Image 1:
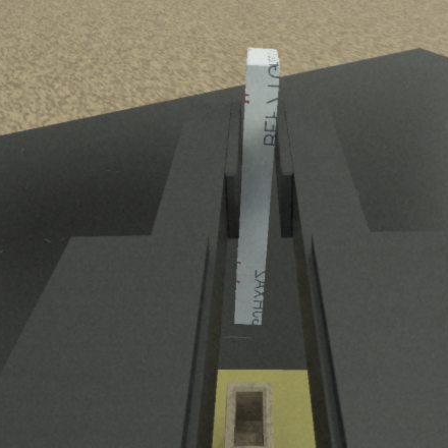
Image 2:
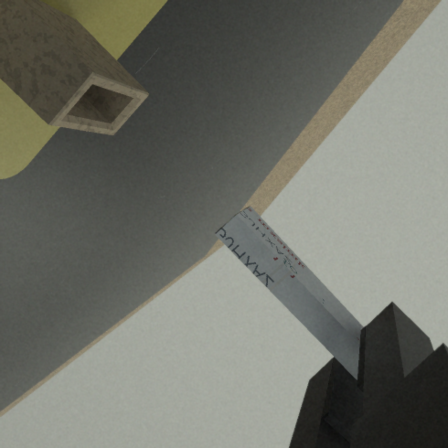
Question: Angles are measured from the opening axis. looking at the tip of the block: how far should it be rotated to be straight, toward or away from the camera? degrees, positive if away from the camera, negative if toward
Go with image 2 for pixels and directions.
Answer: +5°
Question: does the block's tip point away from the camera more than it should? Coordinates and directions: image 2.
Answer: no
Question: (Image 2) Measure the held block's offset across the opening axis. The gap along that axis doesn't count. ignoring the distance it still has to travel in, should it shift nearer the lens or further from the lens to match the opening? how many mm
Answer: nearer the lens, 9.7 mm
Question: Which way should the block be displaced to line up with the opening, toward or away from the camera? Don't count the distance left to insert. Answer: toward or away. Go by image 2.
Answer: toward
